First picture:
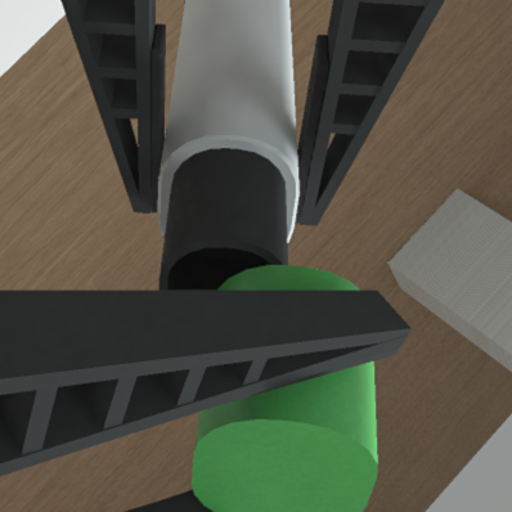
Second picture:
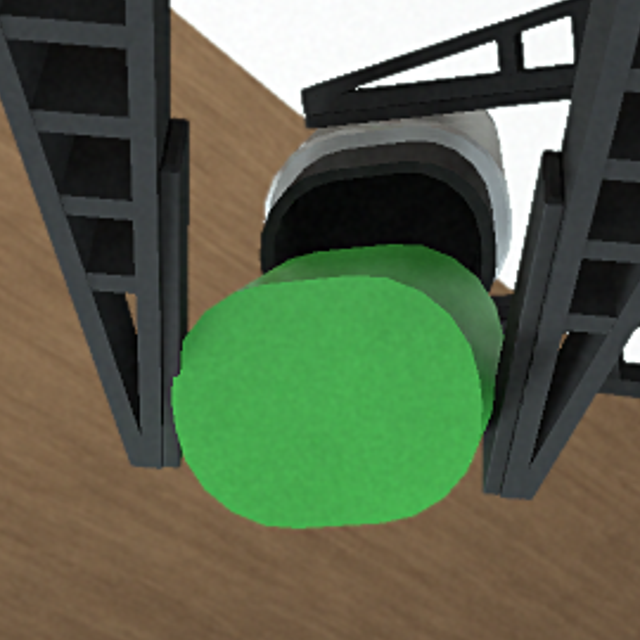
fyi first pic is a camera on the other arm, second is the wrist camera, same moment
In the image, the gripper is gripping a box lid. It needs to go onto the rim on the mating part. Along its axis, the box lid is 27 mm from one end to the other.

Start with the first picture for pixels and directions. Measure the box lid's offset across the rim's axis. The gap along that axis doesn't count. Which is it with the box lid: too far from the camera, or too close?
Too far from the camera, 3.2 mm.
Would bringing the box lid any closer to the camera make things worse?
No
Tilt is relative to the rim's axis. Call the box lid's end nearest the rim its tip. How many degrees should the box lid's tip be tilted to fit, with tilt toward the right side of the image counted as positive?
-3.4°
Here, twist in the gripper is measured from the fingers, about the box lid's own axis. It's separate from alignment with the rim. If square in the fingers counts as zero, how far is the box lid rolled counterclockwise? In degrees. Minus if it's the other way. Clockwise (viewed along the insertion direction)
+12.0
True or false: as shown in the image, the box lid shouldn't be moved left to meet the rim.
False
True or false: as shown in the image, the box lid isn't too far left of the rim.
True
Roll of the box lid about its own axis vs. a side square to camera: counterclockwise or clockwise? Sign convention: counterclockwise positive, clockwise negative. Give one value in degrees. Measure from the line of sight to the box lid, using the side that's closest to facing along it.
-4.5
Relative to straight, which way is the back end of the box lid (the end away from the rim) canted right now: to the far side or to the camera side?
Far side
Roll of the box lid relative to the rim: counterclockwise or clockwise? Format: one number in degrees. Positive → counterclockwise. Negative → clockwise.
+0.1
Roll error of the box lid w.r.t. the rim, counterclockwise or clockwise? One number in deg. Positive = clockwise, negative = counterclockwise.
-0.1
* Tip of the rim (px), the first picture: [222, 301]
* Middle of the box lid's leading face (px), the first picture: [288, 327]
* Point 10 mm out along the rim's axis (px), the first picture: [220, 348]
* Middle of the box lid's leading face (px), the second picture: [368, 356]
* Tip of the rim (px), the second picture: [377, 256]
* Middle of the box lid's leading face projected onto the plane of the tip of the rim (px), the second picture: [369, 351]
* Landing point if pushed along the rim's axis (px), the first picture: [288, 316]
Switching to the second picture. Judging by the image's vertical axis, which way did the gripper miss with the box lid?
Down
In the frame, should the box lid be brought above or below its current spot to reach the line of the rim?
Above
